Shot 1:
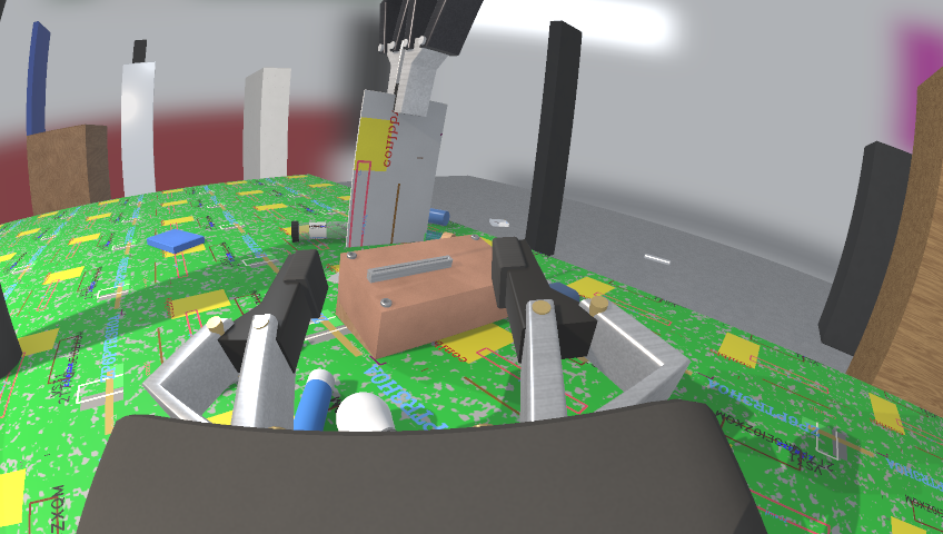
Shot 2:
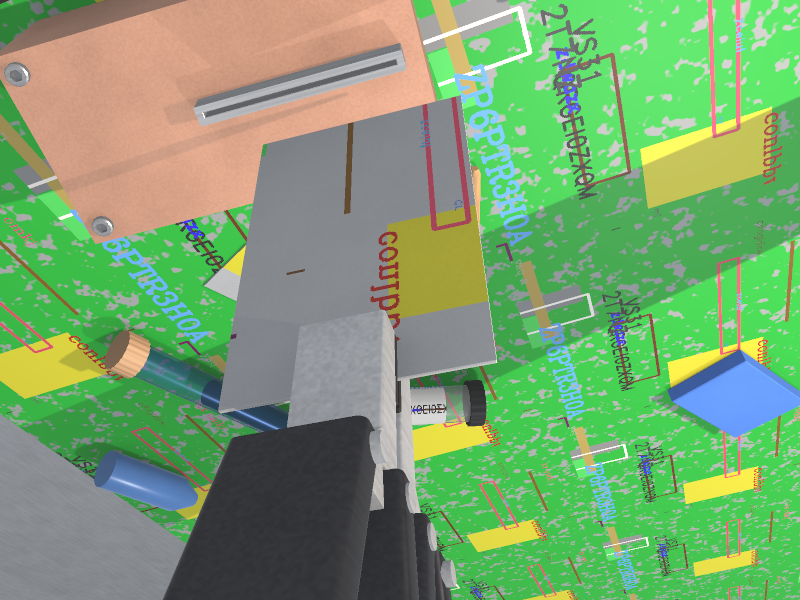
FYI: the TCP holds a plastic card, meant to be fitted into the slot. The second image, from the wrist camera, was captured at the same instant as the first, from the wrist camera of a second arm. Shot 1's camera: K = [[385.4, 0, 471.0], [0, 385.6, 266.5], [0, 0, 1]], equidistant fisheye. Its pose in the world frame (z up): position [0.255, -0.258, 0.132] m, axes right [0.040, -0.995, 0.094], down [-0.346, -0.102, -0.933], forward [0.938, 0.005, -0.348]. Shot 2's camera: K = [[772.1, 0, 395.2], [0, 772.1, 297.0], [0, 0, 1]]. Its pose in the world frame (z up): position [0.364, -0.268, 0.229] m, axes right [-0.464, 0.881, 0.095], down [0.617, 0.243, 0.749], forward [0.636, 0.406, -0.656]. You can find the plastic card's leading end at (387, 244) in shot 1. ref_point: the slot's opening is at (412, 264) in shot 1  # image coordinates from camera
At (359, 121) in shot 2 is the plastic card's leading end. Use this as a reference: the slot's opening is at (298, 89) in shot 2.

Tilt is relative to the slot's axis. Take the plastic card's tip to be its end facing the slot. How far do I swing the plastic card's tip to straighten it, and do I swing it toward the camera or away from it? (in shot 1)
12°, away from the camera
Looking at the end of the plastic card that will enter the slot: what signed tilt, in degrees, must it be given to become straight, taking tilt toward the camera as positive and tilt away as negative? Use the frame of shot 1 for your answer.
-12°
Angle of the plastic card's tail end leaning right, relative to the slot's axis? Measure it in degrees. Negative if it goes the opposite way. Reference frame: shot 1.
-3
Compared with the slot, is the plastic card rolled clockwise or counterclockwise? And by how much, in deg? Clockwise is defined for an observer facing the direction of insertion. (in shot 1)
Counterclockwise, 1 degree
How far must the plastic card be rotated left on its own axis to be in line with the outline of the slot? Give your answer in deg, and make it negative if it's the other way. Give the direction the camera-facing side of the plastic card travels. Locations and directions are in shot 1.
1
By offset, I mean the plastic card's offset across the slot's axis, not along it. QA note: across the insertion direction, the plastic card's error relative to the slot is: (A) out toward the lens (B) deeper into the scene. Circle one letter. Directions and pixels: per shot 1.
A
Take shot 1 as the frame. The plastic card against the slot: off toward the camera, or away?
toward the camera
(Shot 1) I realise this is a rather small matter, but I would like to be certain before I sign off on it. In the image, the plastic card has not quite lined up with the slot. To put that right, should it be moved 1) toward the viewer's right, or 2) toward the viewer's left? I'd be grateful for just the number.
1
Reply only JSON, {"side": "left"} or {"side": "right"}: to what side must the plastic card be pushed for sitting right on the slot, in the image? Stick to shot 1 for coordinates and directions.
{"side": "right"}
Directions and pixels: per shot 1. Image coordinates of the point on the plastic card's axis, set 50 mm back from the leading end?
(398, 159)
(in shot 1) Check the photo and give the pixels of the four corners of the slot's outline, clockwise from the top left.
(373, 270), (446, 257), (447, 258), (374, 271)
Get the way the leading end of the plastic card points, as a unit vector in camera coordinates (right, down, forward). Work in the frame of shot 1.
[-0.18, 0.92, 0.34]
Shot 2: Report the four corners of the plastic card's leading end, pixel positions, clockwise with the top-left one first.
(267, 143), (455, 96), (456, 98), (269, 145)
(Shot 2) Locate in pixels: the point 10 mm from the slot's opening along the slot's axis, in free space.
(296, 102)
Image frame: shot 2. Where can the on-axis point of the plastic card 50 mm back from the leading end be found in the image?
(356, 253)
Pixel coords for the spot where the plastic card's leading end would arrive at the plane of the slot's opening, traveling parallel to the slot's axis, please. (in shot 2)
(360, 105)
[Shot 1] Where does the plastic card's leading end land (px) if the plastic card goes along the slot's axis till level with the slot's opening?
(385, 259)
